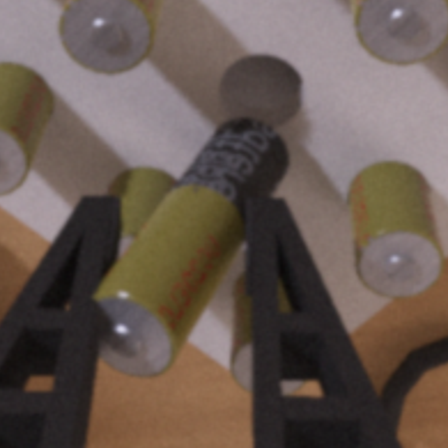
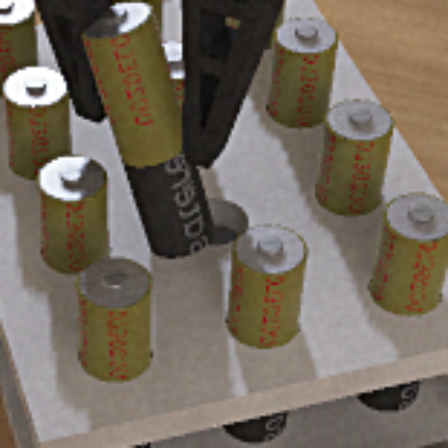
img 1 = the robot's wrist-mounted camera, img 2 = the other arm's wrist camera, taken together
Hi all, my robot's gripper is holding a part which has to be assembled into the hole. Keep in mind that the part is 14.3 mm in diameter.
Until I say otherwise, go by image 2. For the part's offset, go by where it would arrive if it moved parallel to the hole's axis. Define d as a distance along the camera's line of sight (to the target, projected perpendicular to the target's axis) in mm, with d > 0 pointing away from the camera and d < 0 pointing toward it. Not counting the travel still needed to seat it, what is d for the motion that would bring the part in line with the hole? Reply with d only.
8
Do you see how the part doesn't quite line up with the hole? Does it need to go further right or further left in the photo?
It needs to go further right.
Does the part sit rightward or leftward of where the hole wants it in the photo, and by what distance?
Leftward, 6 mm
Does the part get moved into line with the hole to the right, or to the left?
right
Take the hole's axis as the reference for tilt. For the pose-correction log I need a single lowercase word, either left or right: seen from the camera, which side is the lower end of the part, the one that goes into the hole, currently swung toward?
right
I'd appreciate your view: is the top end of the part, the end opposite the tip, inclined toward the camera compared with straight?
No
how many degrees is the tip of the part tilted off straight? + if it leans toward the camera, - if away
+9°
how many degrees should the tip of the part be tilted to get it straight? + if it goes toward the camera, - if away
-9°
